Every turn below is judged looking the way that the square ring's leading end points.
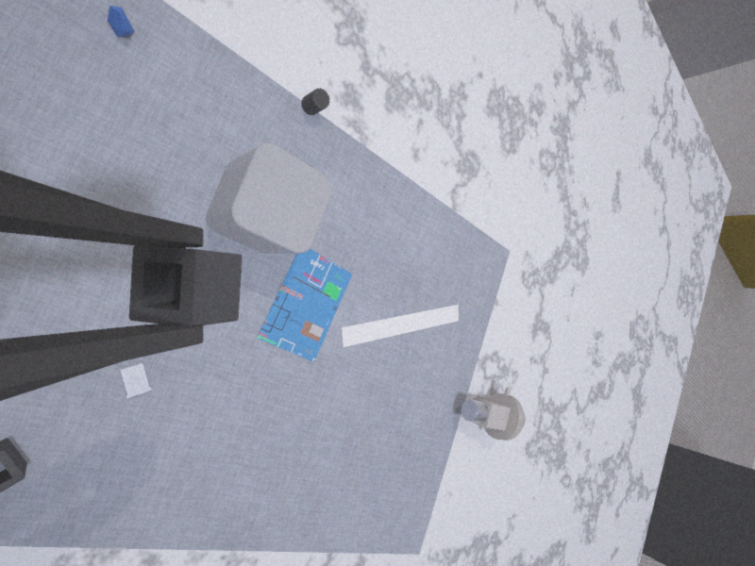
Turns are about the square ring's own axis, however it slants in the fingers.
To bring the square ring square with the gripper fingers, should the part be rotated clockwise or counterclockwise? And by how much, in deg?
Counterclockwise, 4.1°

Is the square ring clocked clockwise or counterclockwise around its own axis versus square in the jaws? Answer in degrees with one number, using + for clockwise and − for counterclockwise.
4.1
